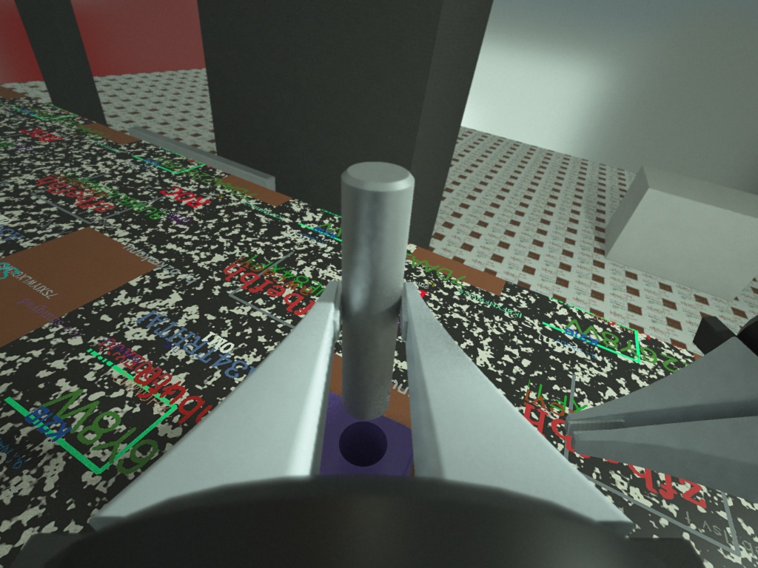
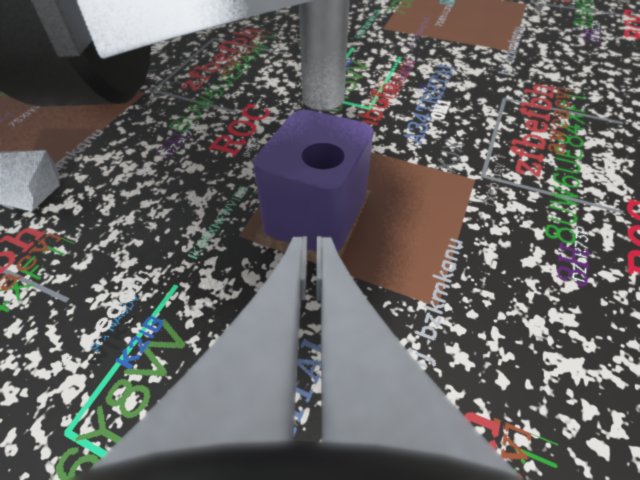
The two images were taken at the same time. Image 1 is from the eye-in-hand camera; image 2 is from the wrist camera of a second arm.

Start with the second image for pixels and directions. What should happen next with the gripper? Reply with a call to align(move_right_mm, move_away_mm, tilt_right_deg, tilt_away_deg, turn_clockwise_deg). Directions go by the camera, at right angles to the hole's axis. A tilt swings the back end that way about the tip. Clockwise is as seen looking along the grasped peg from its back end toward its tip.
align(0.1, 0.0, 0, 0, 0)
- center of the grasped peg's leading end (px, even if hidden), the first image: (365, 401)
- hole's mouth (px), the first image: (363, 442)
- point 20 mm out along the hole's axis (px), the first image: (365, 413)
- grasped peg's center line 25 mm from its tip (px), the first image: (368, 354)
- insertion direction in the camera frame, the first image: [-0.06, 0.81, 0.58]
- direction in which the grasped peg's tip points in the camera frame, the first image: [-0.06, 0.81, 0.58]
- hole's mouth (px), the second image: (323, 155)
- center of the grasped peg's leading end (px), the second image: (323, 101)
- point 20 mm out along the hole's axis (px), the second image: (323, 117)
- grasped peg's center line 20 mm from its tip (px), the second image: (323, 52)
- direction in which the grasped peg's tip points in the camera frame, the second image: [0.00, 0.66, 0.75]
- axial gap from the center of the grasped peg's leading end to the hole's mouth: 27.3 mm
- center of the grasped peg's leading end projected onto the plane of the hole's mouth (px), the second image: (322, 155)
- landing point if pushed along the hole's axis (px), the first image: (363, 443)
